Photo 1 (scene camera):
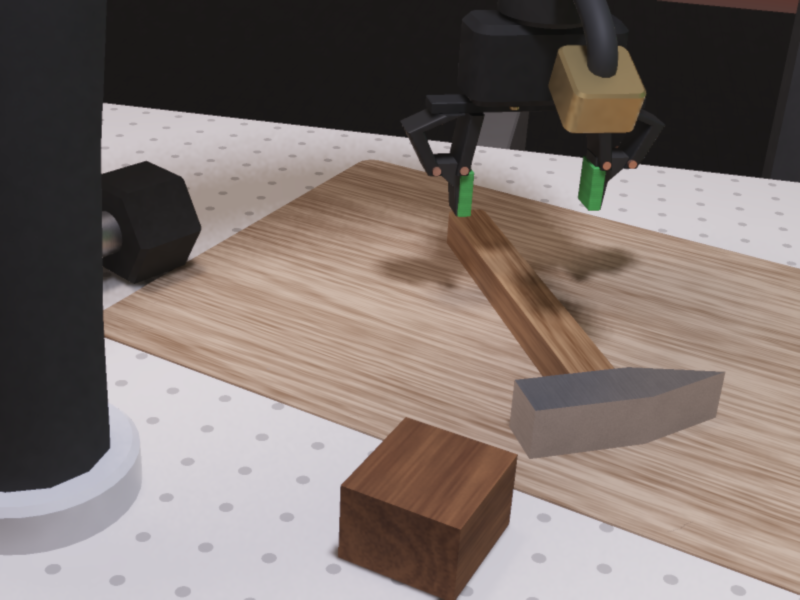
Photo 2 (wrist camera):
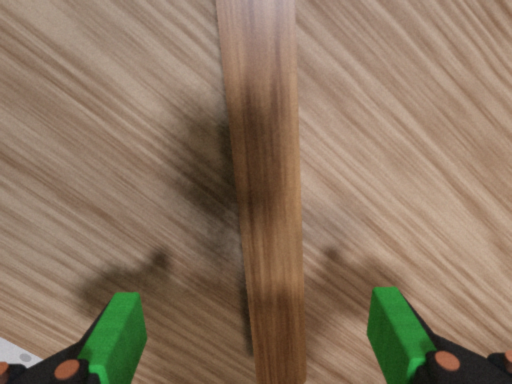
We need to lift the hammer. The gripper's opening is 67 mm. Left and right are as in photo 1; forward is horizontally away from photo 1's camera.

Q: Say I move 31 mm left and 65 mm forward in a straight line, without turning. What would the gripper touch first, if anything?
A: Nothing
